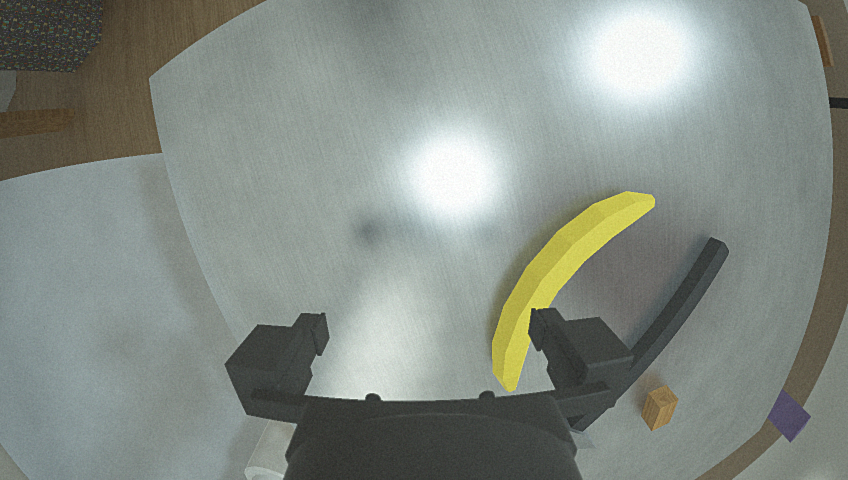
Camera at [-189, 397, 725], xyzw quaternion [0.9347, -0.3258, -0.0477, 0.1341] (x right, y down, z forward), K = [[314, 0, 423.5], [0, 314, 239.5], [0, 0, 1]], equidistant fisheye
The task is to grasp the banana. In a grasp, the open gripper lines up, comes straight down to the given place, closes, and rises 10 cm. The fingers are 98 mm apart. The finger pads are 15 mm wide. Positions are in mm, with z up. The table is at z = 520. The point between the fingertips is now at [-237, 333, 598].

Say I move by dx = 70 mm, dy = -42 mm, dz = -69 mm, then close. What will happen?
It's held firmly, and lifts cleanly.

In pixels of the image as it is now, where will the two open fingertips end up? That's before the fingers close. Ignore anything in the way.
[475, 257] and [603, 252]

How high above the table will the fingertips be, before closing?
9 mm

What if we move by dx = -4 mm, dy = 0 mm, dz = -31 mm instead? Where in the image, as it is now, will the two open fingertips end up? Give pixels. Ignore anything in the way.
[338, 300] and [508, 296]

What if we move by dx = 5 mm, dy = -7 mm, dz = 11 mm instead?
[339, 343] and [551, 336]

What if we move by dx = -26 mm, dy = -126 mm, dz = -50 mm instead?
[438, 412] and [554, 401]

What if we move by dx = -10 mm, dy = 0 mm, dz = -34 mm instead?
[332, 303] and [498, 300]
